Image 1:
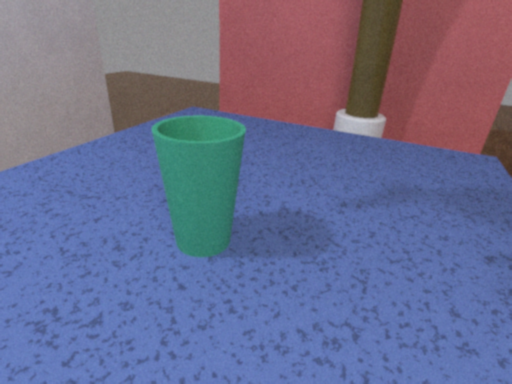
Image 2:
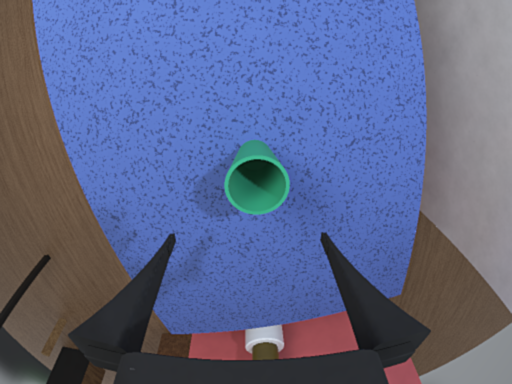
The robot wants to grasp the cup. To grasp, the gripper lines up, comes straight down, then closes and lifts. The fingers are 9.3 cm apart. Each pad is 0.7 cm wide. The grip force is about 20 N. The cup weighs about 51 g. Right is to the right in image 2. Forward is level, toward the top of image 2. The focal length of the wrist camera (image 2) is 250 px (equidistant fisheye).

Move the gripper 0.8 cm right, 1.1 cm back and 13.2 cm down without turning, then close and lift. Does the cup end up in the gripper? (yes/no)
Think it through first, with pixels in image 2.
Open fingertips: (213, 173) and (296, 173)
Their height above the table: 5.2 cm
Way in: clear.
The fingers overlap it by 4.2 cm from their tips.
Width at the pads: 5.9 cm
Once gripped, the pads press on it head-on.
Weight: about 51 g
Center of mass: (255, 168), 0.4 cm horizontally from the middle of where it's gripped
The pads can hold that.
Answer: yes

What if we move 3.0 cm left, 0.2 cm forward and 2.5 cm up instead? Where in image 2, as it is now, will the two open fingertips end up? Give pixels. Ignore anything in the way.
(118, 256) and (278, 261)

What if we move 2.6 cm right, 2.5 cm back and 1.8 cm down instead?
(221, 249) and (342, 246)
